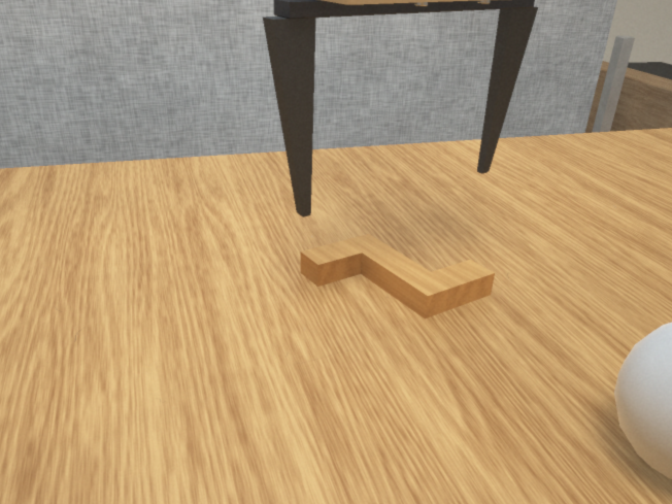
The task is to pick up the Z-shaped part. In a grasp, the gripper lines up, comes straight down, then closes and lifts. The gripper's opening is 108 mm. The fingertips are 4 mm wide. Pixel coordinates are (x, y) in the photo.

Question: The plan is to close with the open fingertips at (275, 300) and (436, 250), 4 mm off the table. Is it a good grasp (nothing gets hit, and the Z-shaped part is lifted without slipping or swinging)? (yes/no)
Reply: yes
